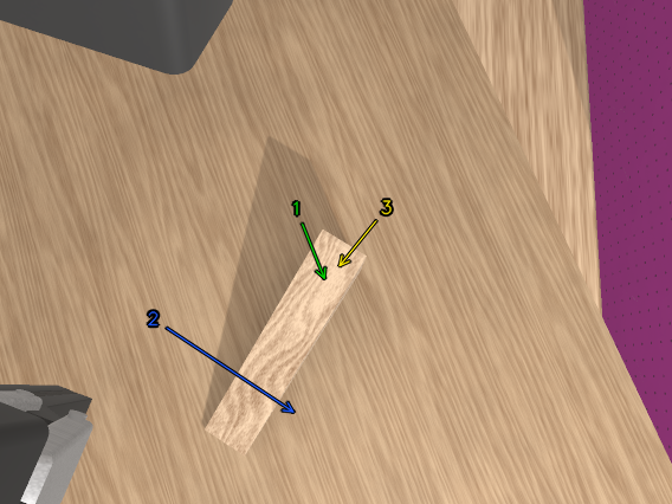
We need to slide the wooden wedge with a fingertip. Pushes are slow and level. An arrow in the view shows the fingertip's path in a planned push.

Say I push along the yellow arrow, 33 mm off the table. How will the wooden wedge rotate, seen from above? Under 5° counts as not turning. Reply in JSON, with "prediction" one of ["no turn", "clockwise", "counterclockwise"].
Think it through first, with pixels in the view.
The push goes from [376, 220] to [339, 265].
In the view, it goes mostly down.
The center of mass is at [300, 319].
The push's line passes through the center of mass.
Pushing down, through the center of mass, slides it with almost no turn.
Answer: {"prediction": "no turn"}
